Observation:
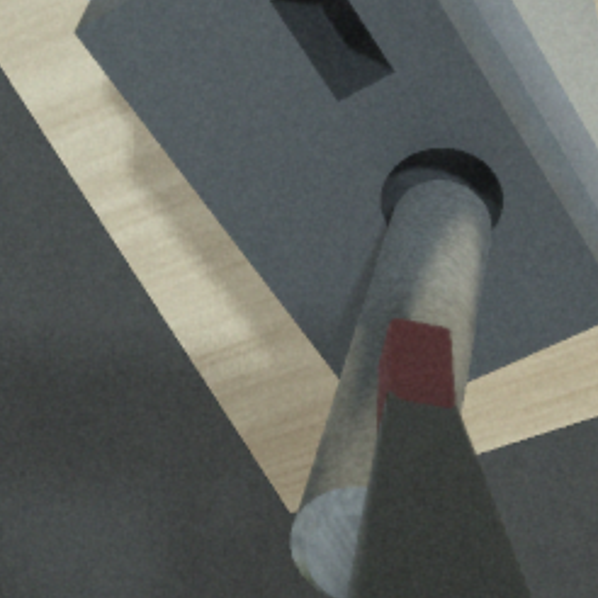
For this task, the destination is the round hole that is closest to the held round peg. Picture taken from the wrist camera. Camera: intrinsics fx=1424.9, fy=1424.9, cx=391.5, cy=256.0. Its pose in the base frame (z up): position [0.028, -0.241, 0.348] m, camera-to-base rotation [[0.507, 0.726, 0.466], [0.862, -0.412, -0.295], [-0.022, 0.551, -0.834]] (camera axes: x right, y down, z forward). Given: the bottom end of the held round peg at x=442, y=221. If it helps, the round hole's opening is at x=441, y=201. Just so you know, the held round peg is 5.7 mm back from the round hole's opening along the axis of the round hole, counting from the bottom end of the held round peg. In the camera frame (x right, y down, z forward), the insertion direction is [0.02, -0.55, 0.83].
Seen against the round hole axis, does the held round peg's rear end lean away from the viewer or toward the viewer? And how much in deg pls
toward, 7.4 degrees

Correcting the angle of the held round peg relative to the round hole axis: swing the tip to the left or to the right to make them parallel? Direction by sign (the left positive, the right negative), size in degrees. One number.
6.1

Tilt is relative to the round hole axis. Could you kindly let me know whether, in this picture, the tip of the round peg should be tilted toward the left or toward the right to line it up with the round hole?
The tip should be tilted toward the left.

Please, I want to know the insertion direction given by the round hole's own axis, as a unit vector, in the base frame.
[0.00, 0.00, -1.00]

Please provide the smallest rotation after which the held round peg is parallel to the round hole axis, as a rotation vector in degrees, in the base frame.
[-2, 9, 0]
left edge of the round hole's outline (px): x=380, y=202
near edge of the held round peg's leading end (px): x=442, y=187
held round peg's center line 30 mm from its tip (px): x=420, y=314
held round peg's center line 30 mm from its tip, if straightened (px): x=444, y=338
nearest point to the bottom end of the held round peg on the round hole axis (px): x=442, y=221
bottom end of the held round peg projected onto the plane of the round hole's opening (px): x=442, y=201
